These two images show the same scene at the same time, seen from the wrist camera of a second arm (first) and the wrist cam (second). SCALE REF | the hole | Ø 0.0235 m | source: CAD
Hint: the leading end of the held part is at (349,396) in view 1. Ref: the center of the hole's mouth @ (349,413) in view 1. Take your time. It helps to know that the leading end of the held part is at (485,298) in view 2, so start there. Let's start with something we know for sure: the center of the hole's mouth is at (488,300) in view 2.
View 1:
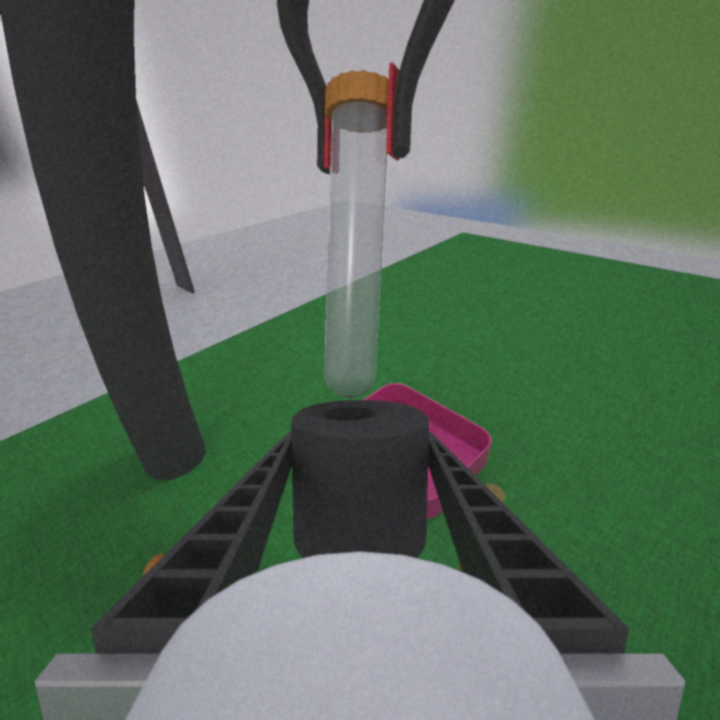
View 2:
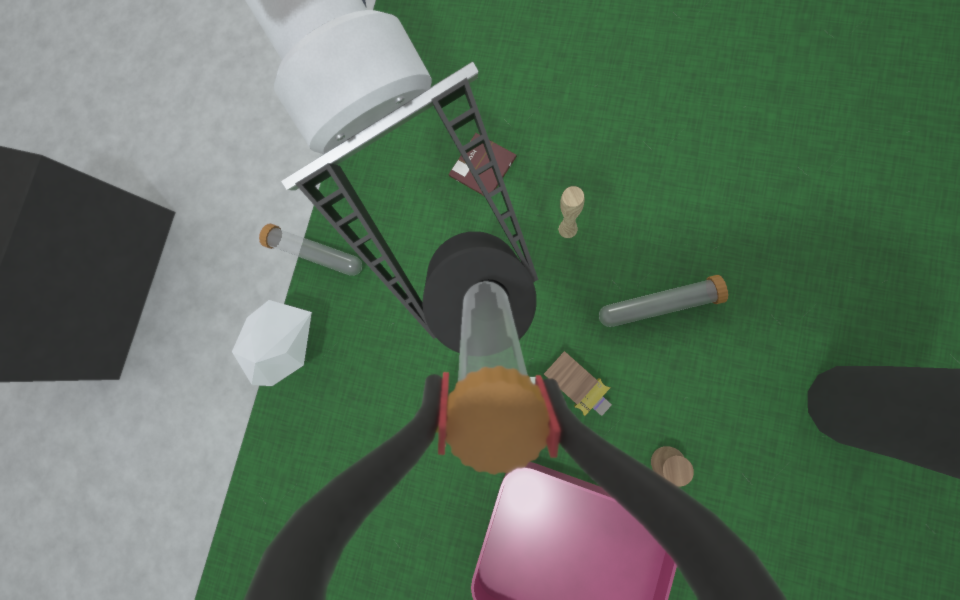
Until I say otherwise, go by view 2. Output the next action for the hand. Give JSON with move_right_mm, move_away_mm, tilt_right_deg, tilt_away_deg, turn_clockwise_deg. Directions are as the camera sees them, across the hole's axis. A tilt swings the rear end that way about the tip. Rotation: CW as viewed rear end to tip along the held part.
{"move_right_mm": 1.0, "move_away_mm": 4.5, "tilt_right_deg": 3, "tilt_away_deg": 1, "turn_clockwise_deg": 0}
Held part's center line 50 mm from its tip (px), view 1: (353,279)
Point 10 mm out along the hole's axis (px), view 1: (349,391)
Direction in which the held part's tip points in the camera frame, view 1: [-0.05, 0.99, 0.14]
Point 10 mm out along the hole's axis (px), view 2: (489,306)
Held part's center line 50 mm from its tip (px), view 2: (488,332)
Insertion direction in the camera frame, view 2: [-0.07, -0.29, 0.96]
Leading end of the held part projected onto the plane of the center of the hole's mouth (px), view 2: (484,293)
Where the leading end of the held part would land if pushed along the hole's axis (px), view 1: (349,416)

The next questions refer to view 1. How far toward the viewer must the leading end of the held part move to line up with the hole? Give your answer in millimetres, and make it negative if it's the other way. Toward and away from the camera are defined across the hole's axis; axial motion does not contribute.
-5

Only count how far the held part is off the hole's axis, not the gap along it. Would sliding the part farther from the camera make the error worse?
No
